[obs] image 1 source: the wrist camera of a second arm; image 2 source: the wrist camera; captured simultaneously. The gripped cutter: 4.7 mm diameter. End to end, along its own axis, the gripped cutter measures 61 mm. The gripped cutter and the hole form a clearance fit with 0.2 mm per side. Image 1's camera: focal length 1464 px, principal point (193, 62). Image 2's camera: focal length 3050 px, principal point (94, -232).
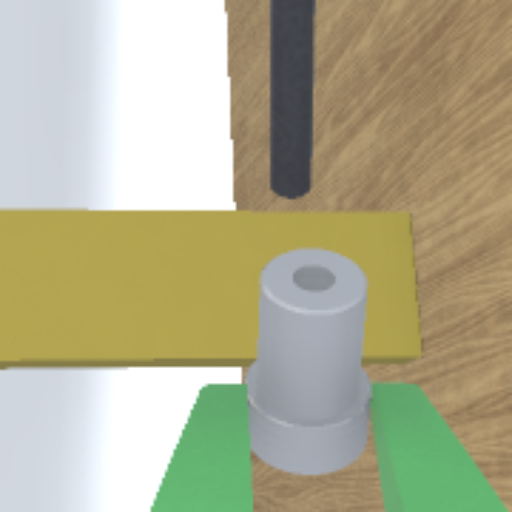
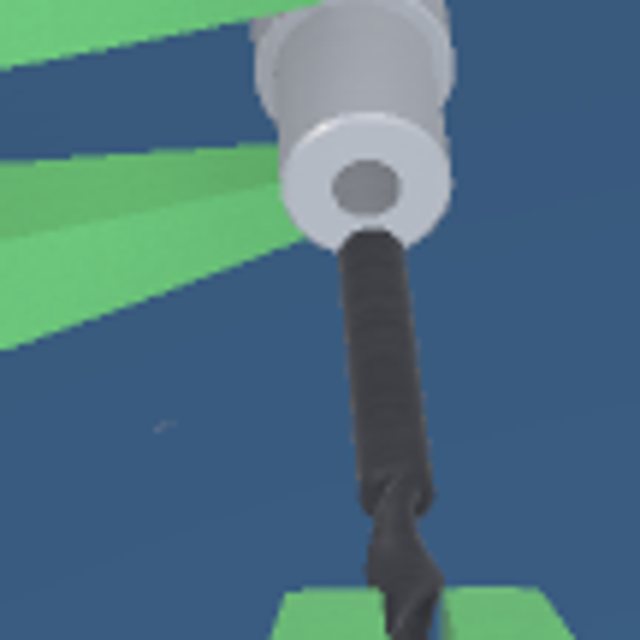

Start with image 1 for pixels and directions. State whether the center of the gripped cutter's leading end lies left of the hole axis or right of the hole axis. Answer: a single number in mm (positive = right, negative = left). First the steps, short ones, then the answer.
Leading end at (290, 189), hole at (314, 278)
Gap along the axis ≈ 12.8 mm
Pushed straight in, it lands at (286, 279)
Its miss has a component of 27.3 px left
Scale that way ≈ 8.46 px/mm
Offset = 27.3 / 8.46 = 3.2 mm
Answer: -3.2
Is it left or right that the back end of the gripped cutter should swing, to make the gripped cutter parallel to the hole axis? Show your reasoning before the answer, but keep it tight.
Leading end at (290, 189)
20 mm back along its center line: (292, 34)
If it were straight, that would be at (298, 34)
The difference has a component of 5.4 px left
At about 9.31 px/mm, that's 5.4 / 9.31 = 0.6 mm
Its back end leans asin(0.6 / 20) = 2° that way, so its leading end points right
Answer: Right
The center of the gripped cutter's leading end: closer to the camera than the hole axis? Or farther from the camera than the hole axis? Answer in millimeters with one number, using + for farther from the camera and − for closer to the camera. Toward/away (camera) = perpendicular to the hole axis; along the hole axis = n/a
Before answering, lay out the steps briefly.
Image 1: leading end at (290, 189), hole at (314, 278)
Image 2: leading end at (371, 252), hole at (366, 188)
Let g be the gap along the axis, d the offset away from image 1's camera, and s the offset to the right in image 1
s ≈ -3.2 mm
In image 1 it looks 9.9 mm out along the axis: 0.8 g + 0.6 d + 0.01 s = 9.9
In image 2 it looks -0.1 mm across the axis (right is positive): 0.99 d - 0.14 s = -0.1
Solving: g = 12.8 mm, d = -0.6 mm
Answer: -0.6
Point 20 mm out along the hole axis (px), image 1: (322, 134)
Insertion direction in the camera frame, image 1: [-0.01, 0.88, 0.48]
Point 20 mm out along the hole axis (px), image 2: (383, 353)
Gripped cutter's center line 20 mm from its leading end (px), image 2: (389, 427)
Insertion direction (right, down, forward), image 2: [0.02, -0.44, 0.90]
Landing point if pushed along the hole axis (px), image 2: (360, 151)
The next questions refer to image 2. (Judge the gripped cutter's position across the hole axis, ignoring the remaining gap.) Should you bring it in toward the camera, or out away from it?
Out away from it
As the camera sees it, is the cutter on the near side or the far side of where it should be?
the near side
